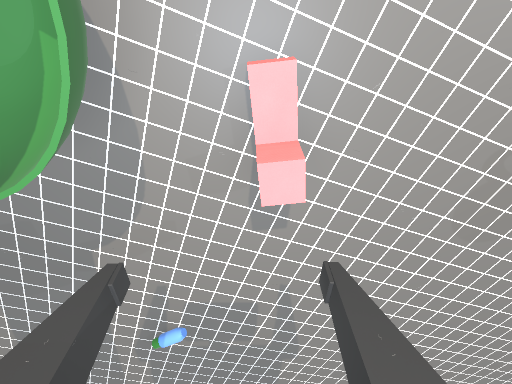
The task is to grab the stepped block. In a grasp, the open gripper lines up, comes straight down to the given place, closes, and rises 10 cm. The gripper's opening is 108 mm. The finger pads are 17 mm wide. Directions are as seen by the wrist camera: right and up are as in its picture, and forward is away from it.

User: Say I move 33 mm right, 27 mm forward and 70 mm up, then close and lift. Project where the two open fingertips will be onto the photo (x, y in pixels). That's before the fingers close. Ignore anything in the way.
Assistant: (197, 154) and (361, 154)

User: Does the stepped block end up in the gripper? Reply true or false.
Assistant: true

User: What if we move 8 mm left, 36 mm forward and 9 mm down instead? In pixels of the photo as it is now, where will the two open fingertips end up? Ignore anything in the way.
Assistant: (140, 270) and (297, 268)

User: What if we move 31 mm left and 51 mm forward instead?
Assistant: (117, 252) and (263, 251)
